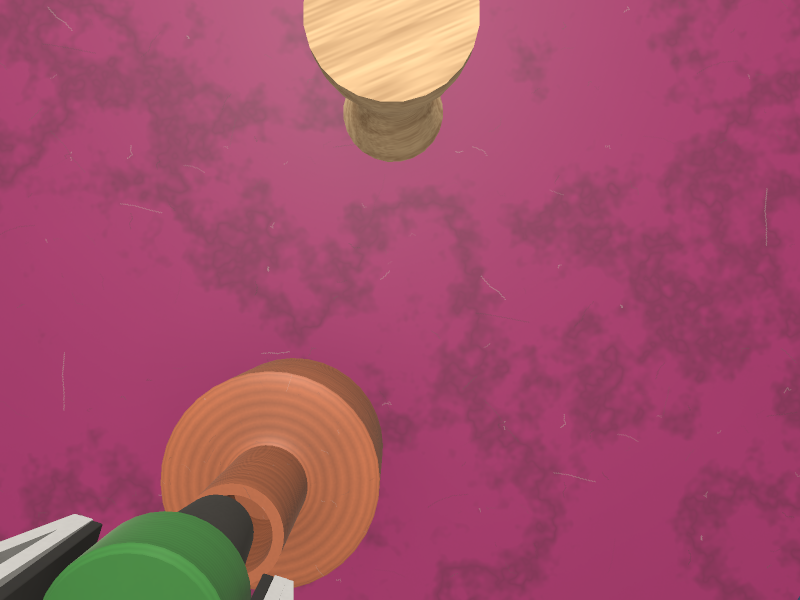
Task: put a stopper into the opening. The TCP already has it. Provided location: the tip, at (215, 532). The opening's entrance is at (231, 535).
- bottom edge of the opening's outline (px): (231, 576)
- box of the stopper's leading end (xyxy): [178, 494, 253, 570]
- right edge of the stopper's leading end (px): (253, 532)
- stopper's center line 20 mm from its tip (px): (169, 591)
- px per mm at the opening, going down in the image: 4.0
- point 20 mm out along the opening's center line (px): (199, 581)
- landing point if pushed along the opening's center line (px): (249, 488)
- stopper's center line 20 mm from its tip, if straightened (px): (169, 591)

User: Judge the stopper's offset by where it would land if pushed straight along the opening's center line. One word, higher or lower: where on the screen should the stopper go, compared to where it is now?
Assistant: lower

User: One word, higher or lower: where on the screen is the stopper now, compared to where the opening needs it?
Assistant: higher

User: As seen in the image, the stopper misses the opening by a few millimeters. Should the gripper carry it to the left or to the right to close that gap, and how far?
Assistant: To the left, 4 mm

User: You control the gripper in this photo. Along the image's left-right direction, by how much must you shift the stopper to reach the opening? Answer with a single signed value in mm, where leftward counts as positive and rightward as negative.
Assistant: +4 mm
